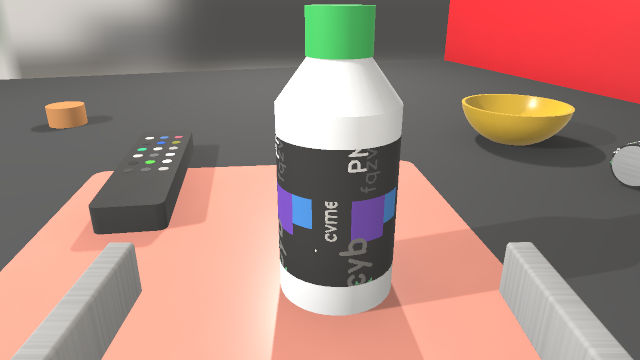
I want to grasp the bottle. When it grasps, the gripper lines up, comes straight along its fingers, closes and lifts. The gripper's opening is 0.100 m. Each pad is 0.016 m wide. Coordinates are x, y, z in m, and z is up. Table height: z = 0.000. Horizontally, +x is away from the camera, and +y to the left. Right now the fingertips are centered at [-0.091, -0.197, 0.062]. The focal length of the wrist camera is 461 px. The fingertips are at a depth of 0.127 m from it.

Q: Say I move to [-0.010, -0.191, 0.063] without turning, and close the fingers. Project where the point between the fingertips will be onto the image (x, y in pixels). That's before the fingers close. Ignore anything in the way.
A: [308, 163]

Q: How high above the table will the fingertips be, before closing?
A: 0.063 m

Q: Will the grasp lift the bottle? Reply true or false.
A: true

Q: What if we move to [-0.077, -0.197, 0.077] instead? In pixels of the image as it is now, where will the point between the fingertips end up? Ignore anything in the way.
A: [320, 195]

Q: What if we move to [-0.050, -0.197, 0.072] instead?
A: [320, 177]
